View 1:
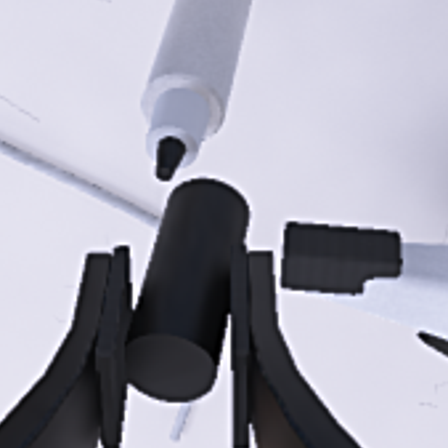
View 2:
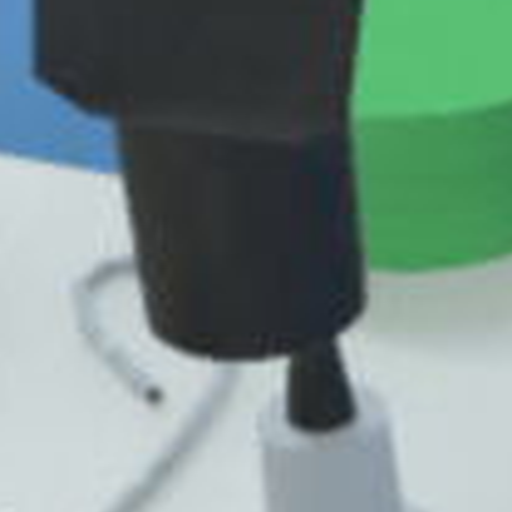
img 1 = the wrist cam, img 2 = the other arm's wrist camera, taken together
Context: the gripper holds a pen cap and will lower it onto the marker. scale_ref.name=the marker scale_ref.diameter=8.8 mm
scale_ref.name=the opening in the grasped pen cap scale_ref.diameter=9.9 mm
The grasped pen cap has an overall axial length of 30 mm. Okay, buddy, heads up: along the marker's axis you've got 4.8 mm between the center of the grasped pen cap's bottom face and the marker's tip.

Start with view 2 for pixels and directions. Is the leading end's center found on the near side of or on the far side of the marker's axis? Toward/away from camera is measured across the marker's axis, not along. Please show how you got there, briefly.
View 2: leading end at (257, 310), marker at (310, 323)
View 1: leading end at (208, 209), marker at (164, 174)
Let g be the gap along the axis, d the offset away from view 2's camera, and s the offset to the right in view 2
s ≈ -2.8 mm
In view 2 it looks 1.0 mm out along the axis: 0.88 g + 0.47 d + 0.01 s = 1.0
In view 1 it looks 7.4 mm across the axis (right is positive): -0.92 d - 0.4 s = 7.4
Solving: g = 4.8 mm, d = -6.8 mm
=> near side

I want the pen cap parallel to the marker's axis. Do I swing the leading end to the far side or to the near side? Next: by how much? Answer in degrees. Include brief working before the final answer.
Leading end at (257, 310)
10 mm back along its center line: (234, 132)
If it were straight, that would be at (231, 134)
The difference has a component of 1.0 px to the far side
At about 7.93 px/mm, that's 1.0 / 7.93 = 0.1 mm
Its tail end leans asin(0.1 / 10) = 1° that way, so its leading end points to the near side
=> far side, 1°
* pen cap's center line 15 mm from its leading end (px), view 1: (189, 283)
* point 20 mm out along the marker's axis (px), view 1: (136, 271)
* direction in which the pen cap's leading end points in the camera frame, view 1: [0.13, -0.58, 0.80]
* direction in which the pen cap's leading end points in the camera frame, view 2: [0.04, 0.81, 0.59]
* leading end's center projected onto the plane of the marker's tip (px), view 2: (269, 388)
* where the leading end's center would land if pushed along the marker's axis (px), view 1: (213, 188)

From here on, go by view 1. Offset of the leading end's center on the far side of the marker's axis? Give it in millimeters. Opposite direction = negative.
+0.1
